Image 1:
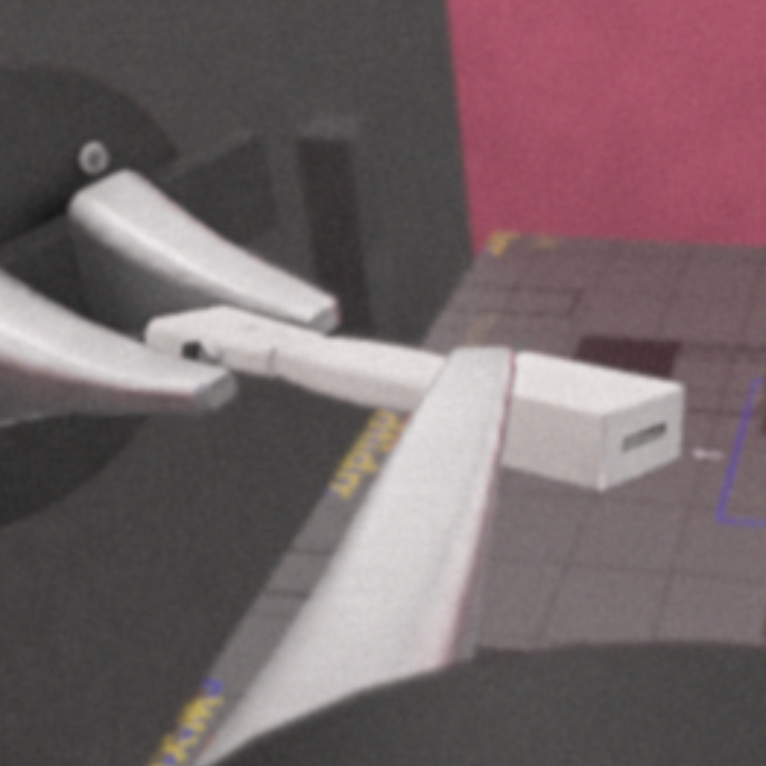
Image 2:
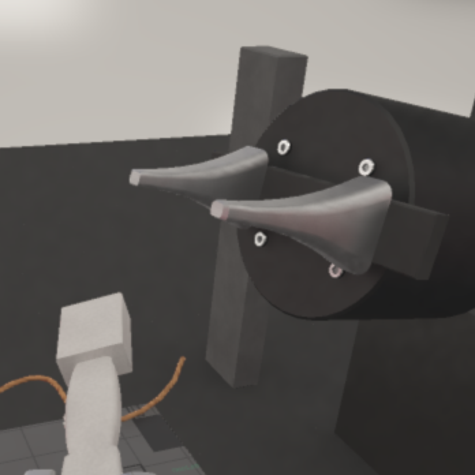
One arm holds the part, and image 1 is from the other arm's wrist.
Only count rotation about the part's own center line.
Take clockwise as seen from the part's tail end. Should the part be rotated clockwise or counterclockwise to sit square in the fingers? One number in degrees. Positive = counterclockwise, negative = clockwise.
-19
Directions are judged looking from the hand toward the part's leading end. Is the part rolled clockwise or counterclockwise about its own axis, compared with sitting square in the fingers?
Counterclockwise
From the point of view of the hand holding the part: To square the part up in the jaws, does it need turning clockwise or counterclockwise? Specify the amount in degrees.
Clockwise, 19°
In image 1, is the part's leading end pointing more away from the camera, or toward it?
Toward
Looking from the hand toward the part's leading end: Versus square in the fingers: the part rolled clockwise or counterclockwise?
Counterclockwise
